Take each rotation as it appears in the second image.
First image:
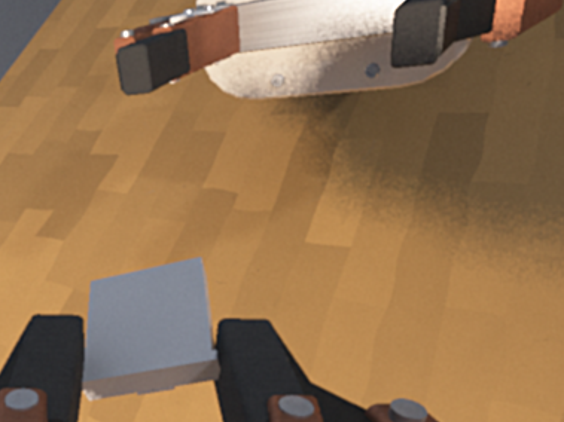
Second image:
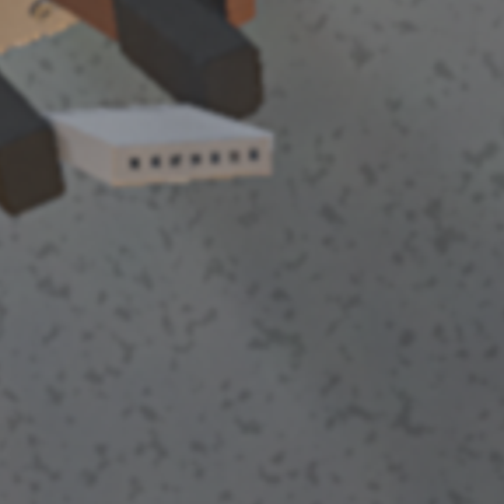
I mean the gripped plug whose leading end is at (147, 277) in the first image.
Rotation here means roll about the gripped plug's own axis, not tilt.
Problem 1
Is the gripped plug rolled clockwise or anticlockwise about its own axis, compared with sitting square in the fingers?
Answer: Clockwise

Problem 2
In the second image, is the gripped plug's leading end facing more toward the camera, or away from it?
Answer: Toward
